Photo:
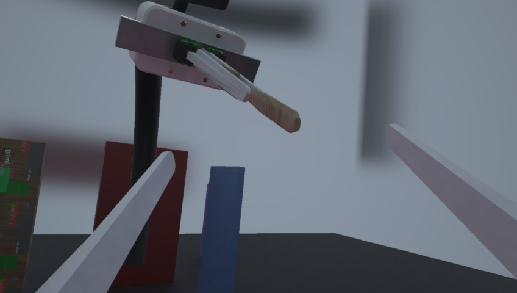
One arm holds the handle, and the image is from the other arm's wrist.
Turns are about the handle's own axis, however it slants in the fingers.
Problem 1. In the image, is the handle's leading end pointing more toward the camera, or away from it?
toward

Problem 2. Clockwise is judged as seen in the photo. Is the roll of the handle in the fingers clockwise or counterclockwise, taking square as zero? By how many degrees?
counterclockwise, 18.6 degrees
